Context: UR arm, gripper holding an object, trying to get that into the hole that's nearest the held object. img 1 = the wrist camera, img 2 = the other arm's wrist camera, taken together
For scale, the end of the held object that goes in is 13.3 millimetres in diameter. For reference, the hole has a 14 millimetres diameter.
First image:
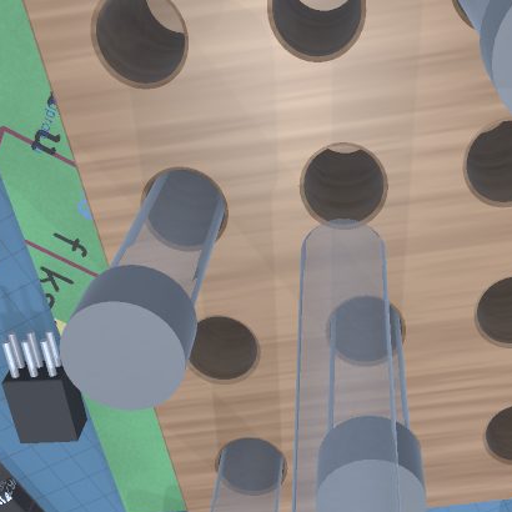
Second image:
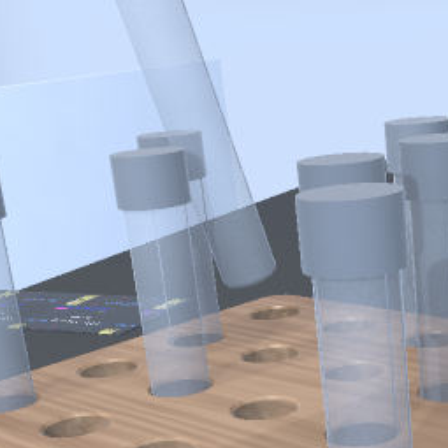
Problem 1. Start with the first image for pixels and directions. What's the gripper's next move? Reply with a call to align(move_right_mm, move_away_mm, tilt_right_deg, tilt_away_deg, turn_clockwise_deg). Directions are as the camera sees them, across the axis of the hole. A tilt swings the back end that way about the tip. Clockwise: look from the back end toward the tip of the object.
align(-0.1, -3.1, -1, -16, 0)
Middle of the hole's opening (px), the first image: (343, 187)
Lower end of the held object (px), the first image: (343, 250)
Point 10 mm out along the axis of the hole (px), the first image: (343, 208)
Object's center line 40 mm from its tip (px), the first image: (345, 447)
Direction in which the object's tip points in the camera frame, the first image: [-0.01, -0.77, 0.63]
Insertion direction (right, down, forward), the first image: [0.00, -0.58, 0.82]
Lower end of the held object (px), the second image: (250, 276)
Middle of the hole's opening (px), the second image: (270, 353)
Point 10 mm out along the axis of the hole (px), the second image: (265, 314)
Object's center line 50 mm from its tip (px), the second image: (175, 70)
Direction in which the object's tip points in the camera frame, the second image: [0.27, 0.82, 0.50]
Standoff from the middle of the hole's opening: 20.1 mm
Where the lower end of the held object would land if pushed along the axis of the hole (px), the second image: (259, 356)
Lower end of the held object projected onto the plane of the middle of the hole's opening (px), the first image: (343, 205)
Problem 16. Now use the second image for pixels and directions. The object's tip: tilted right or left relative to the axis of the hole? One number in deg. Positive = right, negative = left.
12.7
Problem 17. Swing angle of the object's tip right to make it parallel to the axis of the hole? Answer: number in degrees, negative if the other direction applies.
-12.7
